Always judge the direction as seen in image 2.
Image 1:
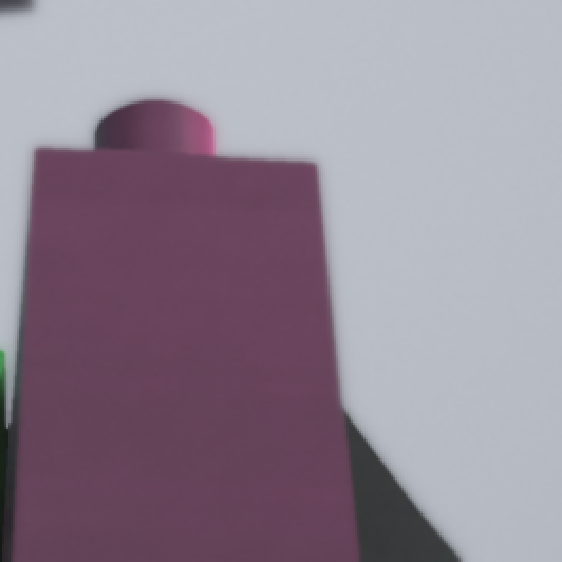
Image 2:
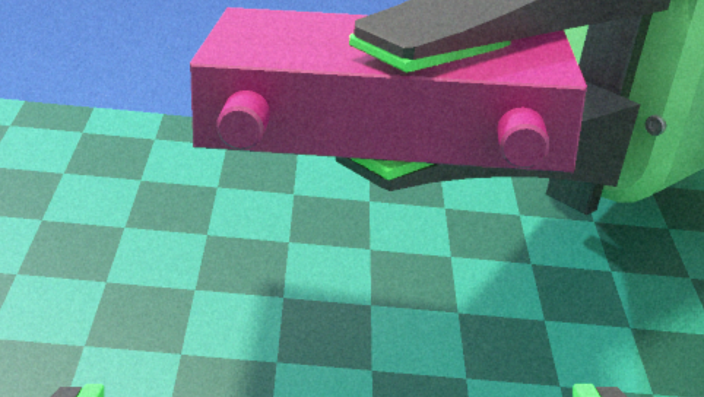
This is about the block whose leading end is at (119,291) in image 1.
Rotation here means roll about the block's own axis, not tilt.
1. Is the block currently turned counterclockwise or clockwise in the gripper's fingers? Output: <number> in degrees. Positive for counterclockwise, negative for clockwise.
6
